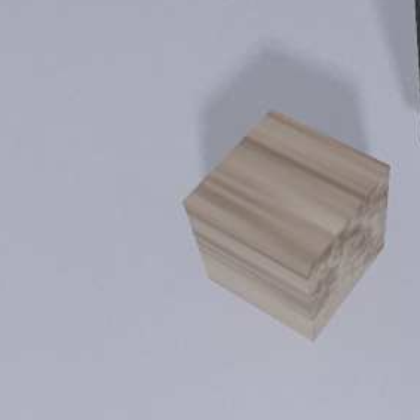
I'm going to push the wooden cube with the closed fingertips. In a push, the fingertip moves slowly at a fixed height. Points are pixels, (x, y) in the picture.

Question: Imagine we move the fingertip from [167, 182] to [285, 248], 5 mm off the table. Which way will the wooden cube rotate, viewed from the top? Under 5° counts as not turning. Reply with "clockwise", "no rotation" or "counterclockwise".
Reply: no rotation

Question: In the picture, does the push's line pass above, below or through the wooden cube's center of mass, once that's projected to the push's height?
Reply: Through it

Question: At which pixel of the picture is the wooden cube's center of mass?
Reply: [292, 226]
